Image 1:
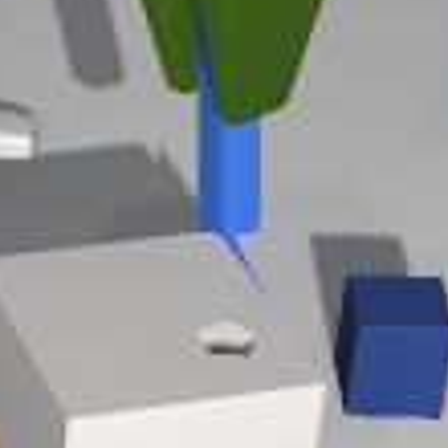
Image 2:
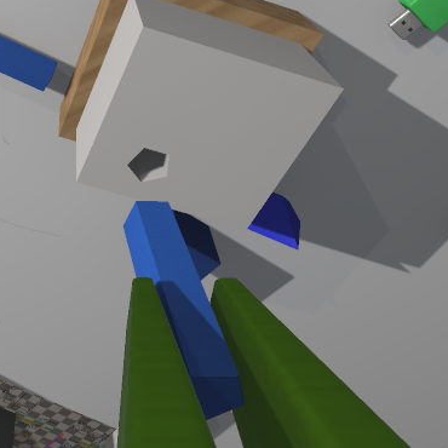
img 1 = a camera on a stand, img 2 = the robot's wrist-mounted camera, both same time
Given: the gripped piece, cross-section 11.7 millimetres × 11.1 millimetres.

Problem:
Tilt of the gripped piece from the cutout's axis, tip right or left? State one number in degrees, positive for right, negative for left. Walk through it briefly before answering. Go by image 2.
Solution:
Tip at (149, 218)
30 mm back along its center line: (185, 325)
If it were straight, that would be at (169, 333)
The difference has a component of 16.5 px right
At about 5.81 px/mm, that's 16.5 / 5.81 = 2.8 mm
Its back end leans asin(2.8 / 30) = 5° that way, so its tip points left
=> -5

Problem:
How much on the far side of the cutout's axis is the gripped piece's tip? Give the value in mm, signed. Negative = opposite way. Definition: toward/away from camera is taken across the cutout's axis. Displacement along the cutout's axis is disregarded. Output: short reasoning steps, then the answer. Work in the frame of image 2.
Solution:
Image 2: tip at (149, 218), cutout at (149, 165)
Image 1: tip at (231, 221), cutout at (227, 339)
Let g be the gap along the axis, d the offset away from image 2's camera, and s the offset to the right in image 2
s ≈ -2.6 mm
In image 2 it looks 11.7 mm out along the axis: 0.59 g + 0.8 d + 0.01 s = 11.7
In image 1 it looks 21.0 mm out along the axis: 0.83 g + 0.46 d + 0.3 s = 21.0
Solving: g = 30.6 mm, d = -7.9 mm
=> -7.9

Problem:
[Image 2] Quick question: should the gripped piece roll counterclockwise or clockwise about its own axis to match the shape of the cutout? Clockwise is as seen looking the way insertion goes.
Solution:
Clockwise

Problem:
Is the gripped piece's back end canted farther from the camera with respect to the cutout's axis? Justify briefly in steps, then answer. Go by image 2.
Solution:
If it were straight, the gripped piece would be seen about 42° from end-on
It's seen about 40° from end-on
Its back end leans 42 - 40 = 2° closer to the camera, so its tip points farther from the camera
=> No
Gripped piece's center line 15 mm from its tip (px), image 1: (231, 148)
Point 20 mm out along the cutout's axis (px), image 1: (239, 249)
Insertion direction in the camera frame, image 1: [-0.08, 0.80, 0.59]
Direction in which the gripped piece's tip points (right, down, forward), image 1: [0.02, 0.82, 0.57]
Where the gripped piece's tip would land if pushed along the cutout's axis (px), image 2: (135, 144)
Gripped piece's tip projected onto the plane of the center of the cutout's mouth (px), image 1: (213, 361)

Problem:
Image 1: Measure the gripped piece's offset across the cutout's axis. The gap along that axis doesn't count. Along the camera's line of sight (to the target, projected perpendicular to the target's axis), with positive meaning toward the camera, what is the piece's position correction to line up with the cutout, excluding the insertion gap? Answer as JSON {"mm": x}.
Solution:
{"mm": -8.1}

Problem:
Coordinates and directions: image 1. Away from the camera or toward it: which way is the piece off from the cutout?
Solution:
toward
